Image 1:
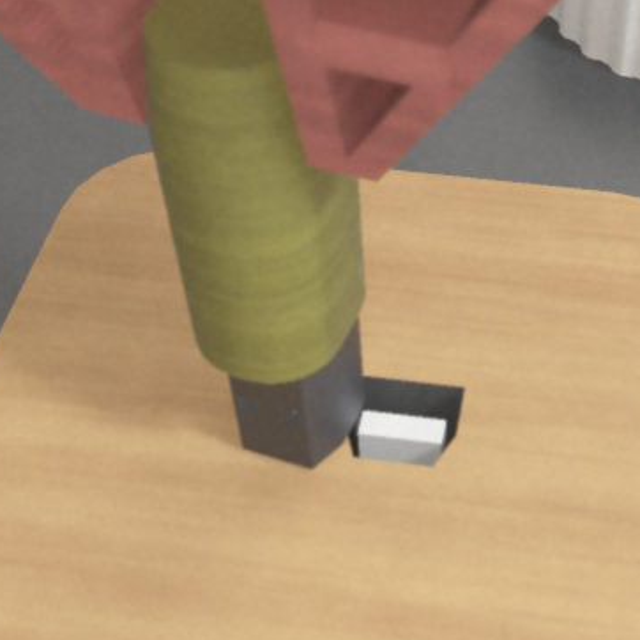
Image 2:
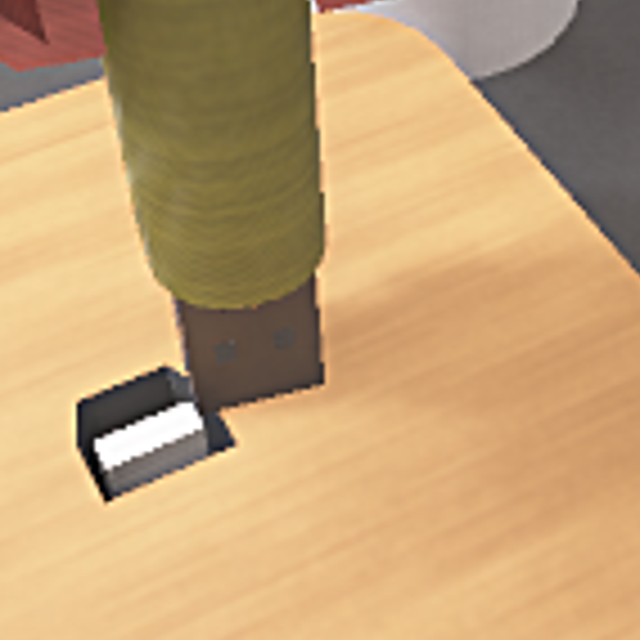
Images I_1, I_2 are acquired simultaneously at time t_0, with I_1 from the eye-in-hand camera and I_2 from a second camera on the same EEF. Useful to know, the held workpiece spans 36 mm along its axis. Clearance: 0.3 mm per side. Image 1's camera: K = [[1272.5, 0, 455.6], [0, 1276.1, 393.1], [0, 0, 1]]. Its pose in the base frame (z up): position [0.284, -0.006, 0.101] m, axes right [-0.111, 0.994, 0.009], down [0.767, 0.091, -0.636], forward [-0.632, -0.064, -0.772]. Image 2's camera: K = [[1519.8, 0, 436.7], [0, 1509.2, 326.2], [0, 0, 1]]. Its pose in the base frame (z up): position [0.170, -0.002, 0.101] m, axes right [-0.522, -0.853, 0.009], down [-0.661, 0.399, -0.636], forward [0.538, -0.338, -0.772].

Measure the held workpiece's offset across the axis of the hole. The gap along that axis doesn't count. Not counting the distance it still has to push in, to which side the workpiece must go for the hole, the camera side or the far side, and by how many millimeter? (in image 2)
To the camera side, 3.7 mm.
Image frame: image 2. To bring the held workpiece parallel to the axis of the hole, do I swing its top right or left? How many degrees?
0°
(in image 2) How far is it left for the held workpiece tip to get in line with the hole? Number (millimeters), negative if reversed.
6.9
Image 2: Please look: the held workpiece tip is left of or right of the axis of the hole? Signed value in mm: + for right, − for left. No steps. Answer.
6.9
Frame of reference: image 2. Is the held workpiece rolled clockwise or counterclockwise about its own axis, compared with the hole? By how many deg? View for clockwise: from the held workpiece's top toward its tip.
Clockwise, 11°
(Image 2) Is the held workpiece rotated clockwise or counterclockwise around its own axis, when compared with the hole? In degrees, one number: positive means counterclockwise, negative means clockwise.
-11
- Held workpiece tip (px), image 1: (297, 424)
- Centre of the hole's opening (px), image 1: (401, 420)
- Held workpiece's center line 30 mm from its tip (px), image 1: (252, 100)
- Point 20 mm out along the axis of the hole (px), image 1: (394, 225)
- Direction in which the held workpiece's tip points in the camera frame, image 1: [-0.01, 0.64, 0.77]
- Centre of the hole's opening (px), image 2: (147, 426)
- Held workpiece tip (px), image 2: (248, 358)
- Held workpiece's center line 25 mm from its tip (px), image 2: (205, 54)
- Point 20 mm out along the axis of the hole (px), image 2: (92, 199)
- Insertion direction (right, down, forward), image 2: [-0.01, 0.64, 0.77]
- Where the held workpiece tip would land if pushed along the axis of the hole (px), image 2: (249, 360)
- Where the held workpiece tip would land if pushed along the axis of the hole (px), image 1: (298, 425)
